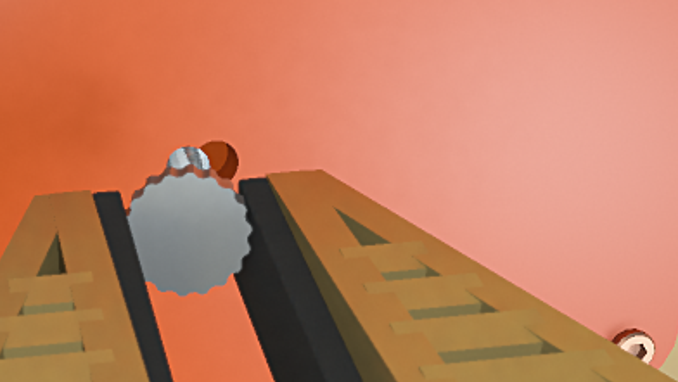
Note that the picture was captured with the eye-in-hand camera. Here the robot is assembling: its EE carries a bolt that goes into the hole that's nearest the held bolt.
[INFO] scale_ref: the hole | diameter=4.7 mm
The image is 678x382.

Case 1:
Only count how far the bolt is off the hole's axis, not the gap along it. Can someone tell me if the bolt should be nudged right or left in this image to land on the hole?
It should be nudged right.
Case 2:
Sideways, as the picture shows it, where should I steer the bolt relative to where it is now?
Further right
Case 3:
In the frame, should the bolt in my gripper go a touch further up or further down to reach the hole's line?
down
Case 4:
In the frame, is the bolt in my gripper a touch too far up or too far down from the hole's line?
up
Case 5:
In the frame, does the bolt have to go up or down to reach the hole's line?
It has to go down in the frame.
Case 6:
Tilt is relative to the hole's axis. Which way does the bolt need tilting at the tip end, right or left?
Left
